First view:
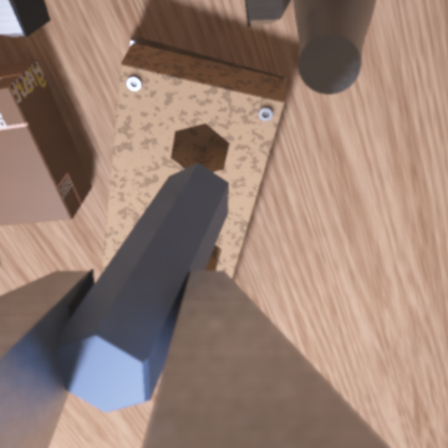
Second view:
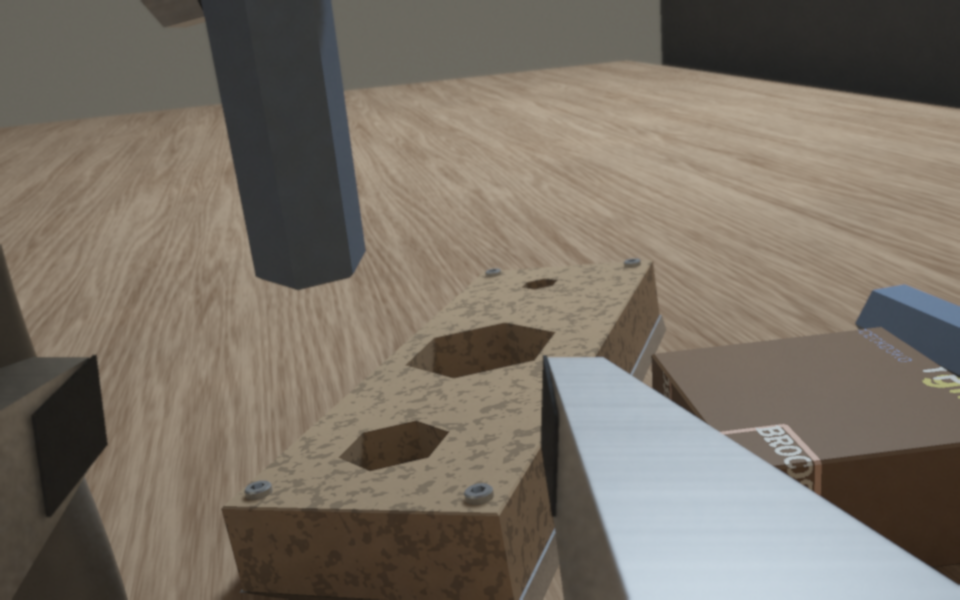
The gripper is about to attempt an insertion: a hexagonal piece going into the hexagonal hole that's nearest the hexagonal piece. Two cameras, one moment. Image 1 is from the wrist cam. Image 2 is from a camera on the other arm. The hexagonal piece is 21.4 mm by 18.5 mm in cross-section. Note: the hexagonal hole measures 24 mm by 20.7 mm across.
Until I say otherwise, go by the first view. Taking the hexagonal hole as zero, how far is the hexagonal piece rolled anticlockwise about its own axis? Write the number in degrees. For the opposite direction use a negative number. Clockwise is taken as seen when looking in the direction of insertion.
11

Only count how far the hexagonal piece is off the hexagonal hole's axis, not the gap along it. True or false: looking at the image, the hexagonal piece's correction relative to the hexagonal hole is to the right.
False

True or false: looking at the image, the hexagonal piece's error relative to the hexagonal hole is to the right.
True

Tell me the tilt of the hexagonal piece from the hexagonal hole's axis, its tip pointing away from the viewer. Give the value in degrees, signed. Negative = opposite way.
8

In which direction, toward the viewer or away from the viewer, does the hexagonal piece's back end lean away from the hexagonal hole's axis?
Toward

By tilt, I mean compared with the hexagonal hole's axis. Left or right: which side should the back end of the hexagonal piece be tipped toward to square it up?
Right

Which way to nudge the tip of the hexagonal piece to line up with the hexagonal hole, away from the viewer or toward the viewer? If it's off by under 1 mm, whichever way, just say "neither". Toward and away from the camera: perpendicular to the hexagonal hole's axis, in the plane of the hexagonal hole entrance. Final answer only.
Away

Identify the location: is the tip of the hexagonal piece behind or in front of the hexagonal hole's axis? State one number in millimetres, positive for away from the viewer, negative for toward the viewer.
-11.7
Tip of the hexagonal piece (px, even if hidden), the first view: (199, 194)
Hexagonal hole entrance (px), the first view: (199, 150)
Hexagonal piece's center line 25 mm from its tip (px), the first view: (177, 233)
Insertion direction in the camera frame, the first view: [0.07, -0.64, 0.77]
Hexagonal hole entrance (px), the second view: (394, 444)
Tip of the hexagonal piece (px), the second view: (312, 267)
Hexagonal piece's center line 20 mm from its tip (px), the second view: (295, 166)
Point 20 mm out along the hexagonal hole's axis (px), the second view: (375, 356)
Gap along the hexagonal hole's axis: 42.6 mm
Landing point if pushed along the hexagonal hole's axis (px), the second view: (357, 470)
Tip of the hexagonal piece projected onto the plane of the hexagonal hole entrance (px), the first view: (213, 125)

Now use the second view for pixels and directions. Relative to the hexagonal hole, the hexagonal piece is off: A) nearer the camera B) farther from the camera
A
